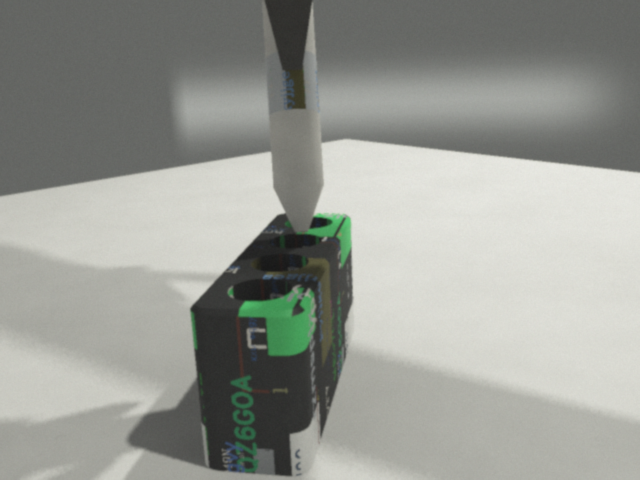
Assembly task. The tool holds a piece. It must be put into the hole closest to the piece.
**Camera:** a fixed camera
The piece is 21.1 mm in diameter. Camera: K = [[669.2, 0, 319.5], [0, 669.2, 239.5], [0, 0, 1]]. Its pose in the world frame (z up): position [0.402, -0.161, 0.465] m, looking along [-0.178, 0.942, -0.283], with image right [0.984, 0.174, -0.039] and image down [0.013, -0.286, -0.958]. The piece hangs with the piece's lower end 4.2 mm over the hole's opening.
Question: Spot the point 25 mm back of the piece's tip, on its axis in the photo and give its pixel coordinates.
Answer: (297, 171)
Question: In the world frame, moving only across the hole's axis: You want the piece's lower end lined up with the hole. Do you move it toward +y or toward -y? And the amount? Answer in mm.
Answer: 1.7 mm +y
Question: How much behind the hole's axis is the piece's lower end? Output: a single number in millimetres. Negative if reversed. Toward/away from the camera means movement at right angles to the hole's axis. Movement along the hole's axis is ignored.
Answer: -2.3
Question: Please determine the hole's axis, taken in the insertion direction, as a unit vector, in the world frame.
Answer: [0.00, 0.00, -1.00]
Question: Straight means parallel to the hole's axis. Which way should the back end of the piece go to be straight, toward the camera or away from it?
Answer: Toward the camera, by 20°.
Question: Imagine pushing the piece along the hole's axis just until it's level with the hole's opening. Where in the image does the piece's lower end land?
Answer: (302, 241)
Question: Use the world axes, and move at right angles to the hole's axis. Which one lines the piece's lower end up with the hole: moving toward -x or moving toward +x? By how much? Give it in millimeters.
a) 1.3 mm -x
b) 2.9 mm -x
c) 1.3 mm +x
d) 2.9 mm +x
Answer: b
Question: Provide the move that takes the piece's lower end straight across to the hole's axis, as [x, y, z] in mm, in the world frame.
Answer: [-2.9, 1.7, 0.0]
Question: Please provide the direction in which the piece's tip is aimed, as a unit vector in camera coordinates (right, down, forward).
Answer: [0.06, 1.00, -0.07]
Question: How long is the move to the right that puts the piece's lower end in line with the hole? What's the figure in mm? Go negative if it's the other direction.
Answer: -2.5
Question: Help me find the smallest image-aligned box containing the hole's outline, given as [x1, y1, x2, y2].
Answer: [269, 233, 322, 248]
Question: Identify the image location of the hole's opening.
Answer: (295, 240)
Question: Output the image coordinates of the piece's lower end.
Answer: (301, 232)
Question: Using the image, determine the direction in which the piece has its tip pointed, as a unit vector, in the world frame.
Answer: [0.09, -0.34, -0.94]
